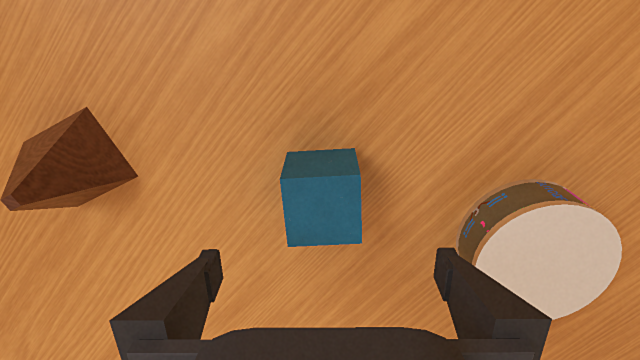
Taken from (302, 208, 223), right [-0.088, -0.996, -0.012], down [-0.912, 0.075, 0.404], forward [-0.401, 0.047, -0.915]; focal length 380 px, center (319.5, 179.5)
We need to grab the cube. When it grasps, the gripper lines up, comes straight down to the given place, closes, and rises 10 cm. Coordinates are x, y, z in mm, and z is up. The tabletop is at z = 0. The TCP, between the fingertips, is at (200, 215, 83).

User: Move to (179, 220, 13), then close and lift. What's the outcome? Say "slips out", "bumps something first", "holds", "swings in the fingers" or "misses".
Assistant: holds

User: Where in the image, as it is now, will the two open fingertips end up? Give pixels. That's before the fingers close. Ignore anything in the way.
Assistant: (248, 225) and (397, 224)

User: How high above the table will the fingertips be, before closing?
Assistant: 13 mm
